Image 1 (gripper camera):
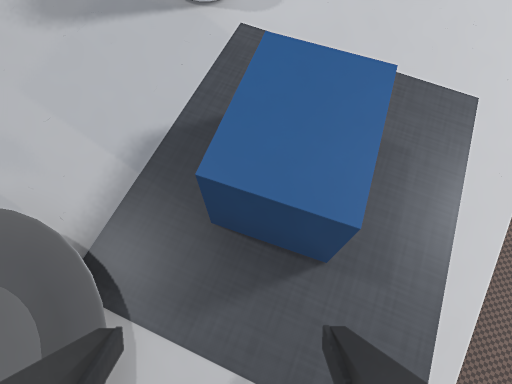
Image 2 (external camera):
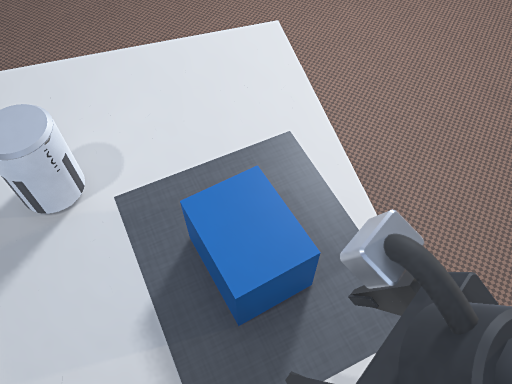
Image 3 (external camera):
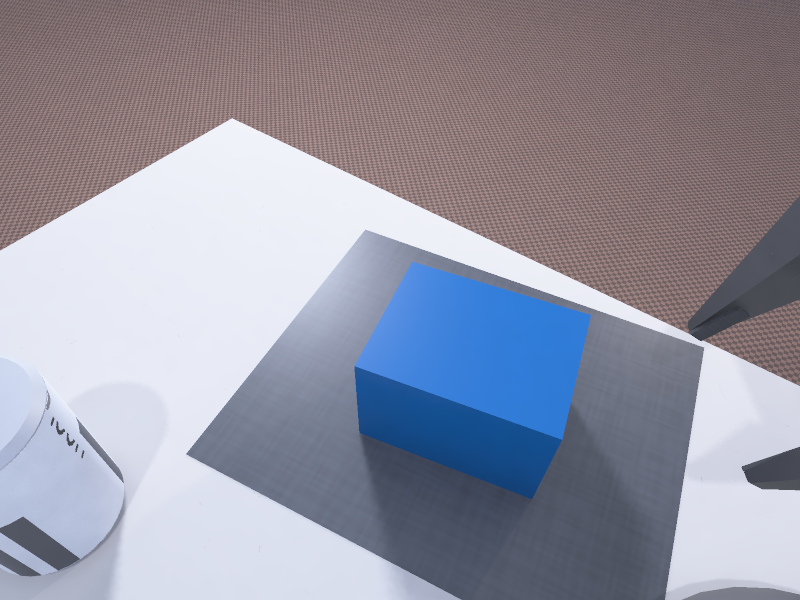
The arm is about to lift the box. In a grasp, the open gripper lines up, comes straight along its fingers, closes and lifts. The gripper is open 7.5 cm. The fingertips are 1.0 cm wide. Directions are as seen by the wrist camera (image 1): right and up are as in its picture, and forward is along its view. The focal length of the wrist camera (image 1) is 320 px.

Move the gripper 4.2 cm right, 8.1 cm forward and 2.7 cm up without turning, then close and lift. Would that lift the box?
No

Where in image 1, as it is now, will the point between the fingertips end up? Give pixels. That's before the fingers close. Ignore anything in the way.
[303, 236]

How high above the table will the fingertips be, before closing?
3.0 cm

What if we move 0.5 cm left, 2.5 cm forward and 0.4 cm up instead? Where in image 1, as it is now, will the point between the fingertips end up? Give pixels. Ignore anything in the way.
[217, 303]

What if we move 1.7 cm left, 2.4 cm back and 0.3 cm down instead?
[159, 381]

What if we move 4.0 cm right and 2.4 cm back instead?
[348, 373]

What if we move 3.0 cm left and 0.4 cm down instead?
[143, 346]

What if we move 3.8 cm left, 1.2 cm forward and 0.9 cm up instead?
[134, 302]

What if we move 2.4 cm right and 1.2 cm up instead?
[285, 305]
